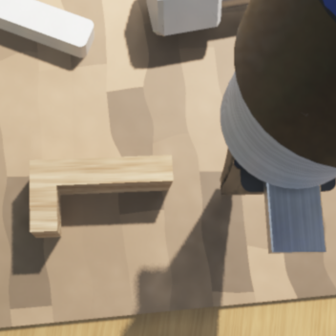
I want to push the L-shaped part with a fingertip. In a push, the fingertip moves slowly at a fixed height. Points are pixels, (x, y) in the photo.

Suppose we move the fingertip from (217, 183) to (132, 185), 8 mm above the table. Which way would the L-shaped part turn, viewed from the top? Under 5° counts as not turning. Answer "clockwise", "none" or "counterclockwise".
none
